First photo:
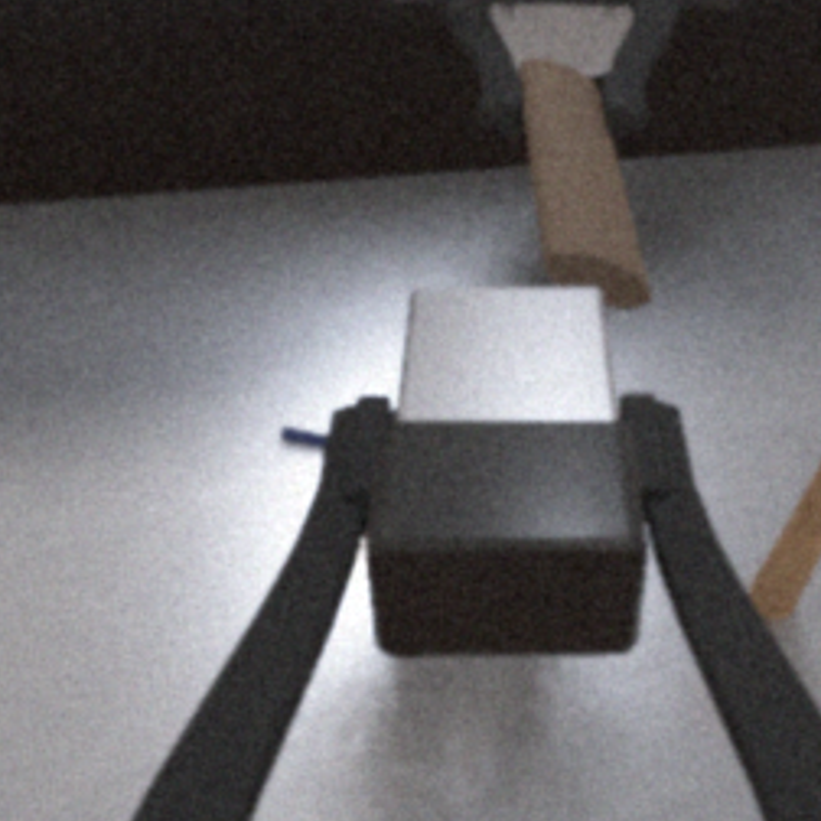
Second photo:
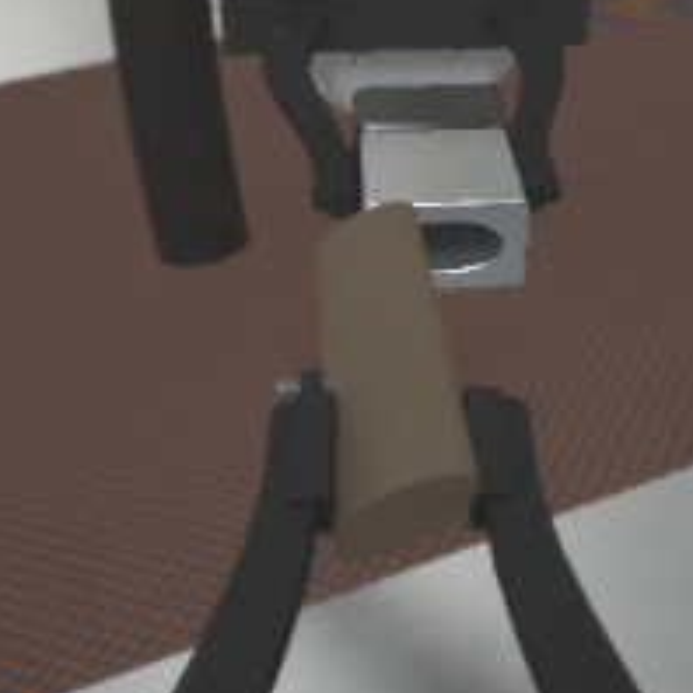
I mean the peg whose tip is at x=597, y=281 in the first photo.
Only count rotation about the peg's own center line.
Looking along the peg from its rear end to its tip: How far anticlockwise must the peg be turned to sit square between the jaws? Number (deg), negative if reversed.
-29
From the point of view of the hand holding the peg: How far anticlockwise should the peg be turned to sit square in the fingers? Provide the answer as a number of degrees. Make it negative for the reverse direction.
-29
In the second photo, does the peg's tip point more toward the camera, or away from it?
Away
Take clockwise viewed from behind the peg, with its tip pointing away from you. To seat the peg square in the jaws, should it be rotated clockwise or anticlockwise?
Clockwise
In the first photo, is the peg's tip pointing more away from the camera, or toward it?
Toward
